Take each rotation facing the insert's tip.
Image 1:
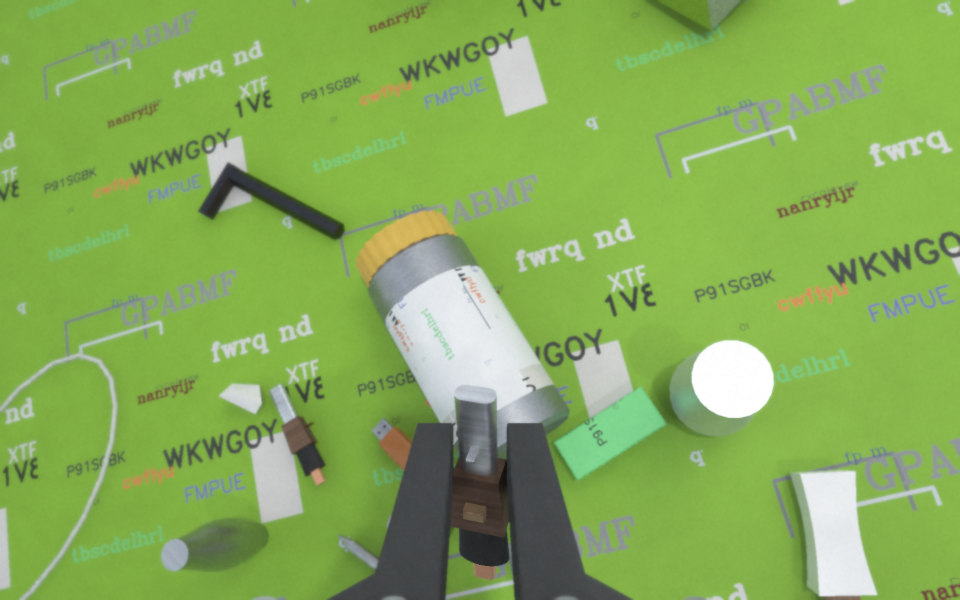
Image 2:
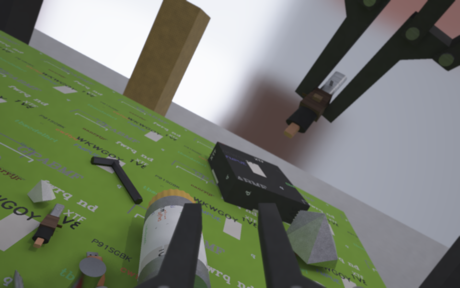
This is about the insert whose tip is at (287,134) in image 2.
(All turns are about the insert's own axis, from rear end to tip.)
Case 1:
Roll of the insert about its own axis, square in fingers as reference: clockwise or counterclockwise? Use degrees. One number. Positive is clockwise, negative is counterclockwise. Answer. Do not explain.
-15
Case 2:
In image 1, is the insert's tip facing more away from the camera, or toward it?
away
